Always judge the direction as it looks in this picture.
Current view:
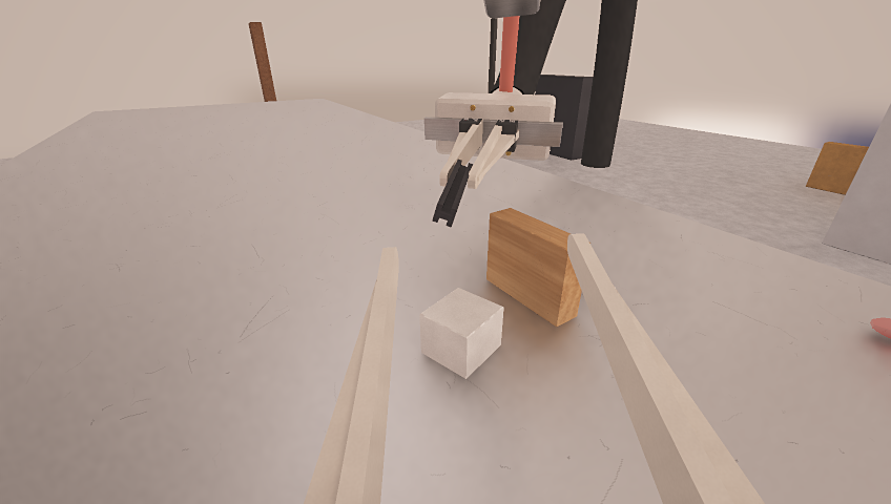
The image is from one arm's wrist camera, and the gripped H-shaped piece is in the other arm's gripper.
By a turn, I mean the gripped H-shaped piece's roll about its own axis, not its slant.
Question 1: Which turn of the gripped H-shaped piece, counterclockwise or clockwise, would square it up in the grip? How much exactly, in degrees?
Counterclockwise, 17°
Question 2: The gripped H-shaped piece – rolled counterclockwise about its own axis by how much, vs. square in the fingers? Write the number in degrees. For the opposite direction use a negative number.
-17
